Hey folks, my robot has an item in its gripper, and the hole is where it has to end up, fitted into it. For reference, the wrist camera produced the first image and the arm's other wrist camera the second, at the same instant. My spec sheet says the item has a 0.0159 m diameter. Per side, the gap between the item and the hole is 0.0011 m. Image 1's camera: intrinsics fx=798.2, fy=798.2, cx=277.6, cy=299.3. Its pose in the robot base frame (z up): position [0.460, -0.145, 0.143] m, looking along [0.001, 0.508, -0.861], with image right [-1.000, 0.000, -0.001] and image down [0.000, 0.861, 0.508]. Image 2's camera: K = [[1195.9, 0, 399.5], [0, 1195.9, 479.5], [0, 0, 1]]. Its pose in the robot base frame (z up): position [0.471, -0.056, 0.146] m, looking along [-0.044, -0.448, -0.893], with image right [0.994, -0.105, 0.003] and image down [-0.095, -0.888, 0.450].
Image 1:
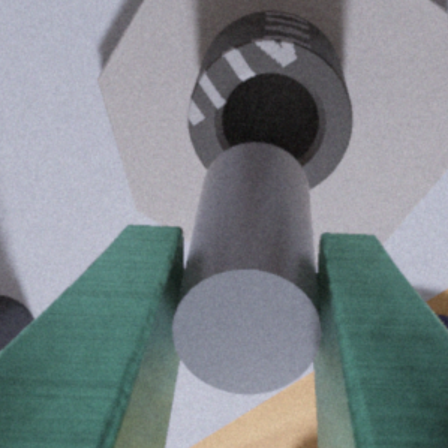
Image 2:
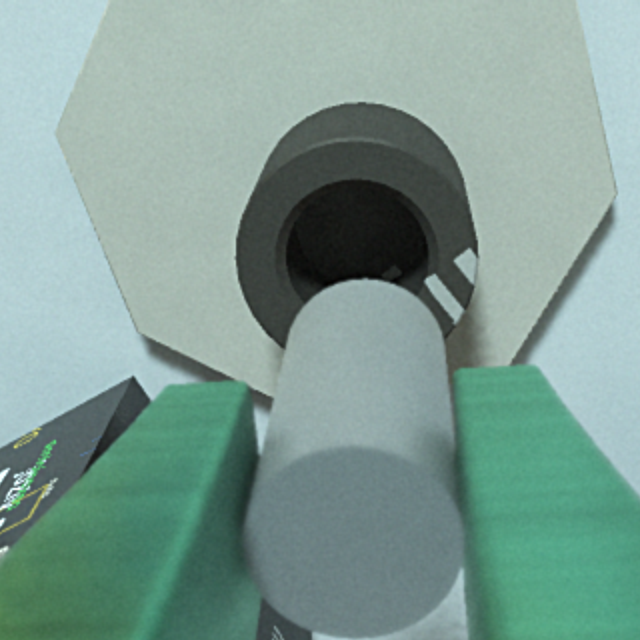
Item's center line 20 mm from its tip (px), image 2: (360, 439)
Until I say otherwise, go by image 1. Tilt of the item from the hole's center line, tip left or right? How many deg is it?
0°
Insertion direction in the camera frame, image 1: [0.00, -0.51, 0.86]
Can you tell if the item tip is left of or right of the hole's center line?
Left
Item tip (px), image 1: (255, 194)
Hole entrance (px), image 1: (270, 123)
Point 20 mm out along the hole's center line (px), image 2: (351, 314)
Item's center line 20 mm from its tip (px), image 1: (251, 256)
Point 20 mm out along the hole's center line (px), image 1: (269, 163)
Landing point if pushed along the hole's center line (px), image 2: (371, 261)
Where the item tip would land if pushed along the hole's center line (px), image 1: (260, 123)
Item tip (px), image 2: (365, 356)
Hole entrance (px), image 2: (357, 262)
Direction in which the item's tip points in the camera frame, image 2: [0.00, -0.45, 0.89]
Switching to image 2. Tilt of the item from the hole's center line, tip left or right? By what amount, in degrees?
0°
